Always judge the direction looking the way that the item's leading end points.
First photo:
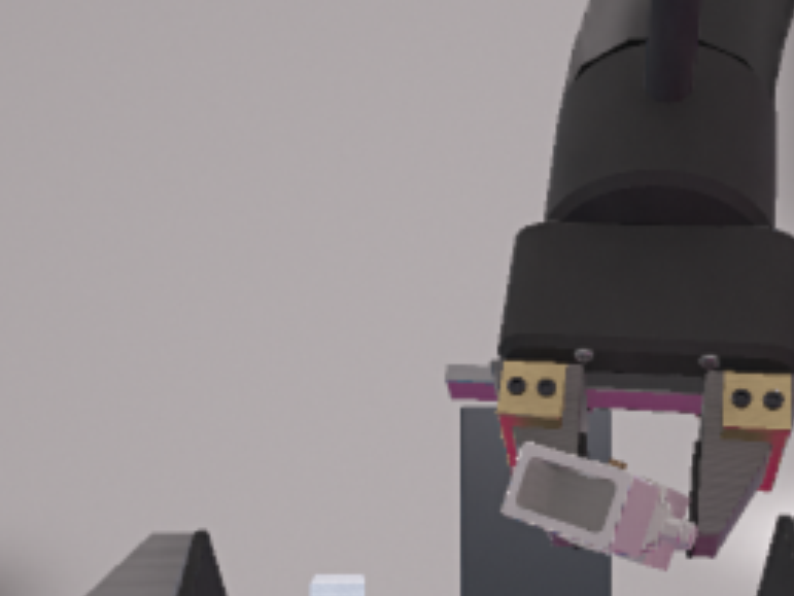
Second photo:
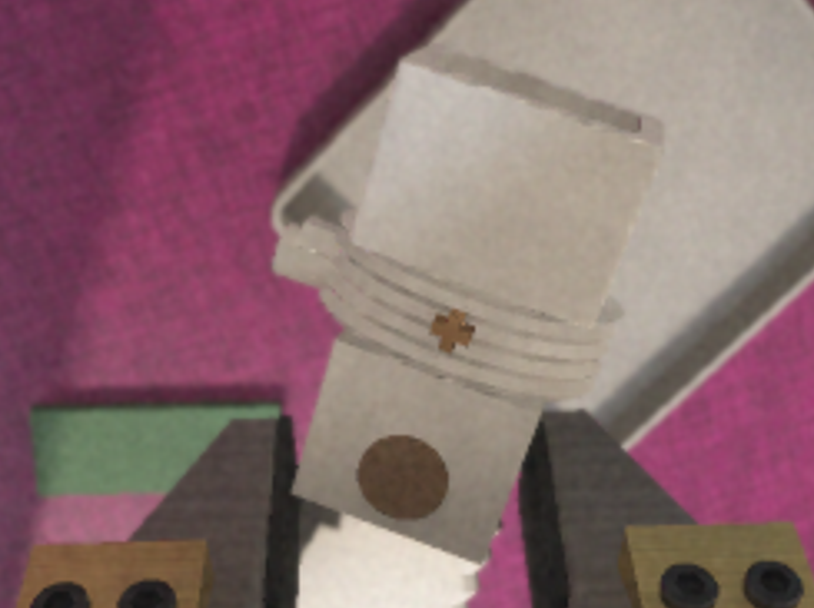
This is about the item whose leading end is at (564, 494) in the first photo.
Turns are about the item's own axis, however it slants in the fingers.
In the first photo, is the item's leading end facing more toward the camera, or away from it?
Toward
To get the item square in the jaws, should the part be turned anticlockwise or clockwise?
Clockwise
